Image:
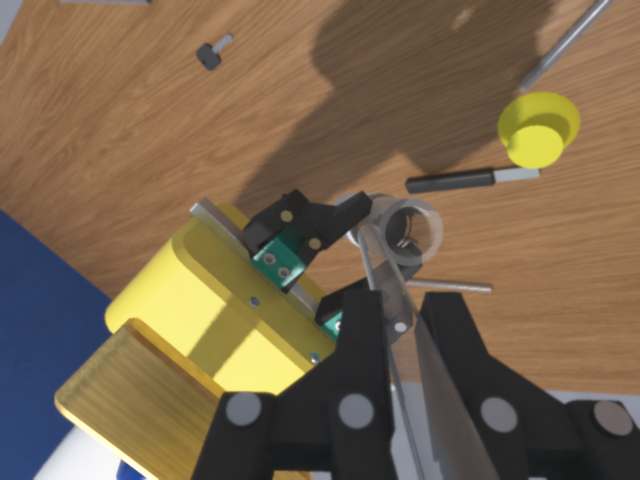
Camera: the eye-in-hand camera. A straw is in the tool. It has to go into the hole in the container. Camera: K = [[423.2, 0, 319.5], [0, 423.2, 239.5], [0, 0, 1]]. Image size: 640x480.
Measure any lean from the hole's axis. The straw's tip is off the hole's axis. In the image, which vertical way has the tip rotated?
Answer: Up
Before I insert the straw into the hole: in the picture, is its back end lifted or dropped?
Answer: Dropped
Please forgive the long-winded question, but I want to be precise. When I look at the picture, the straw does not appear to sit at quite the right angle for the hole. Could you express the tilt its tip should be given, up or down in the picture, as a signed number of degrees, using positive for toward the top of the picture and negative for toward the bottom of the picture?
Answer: -11°
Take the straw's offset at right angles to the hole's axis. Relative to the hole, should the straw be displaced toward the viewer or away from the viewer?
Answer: Away from the viewer
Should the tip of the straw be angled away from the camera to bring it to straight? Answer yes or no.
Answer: no
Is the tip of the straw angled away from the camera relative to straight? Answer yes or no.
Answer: yes
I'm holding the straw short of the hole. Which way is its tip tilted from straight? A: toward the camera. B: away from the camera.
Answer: B
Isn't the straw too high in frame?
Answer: No
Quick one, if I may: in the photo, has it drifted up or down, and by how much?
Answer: Down, 5.3 mm
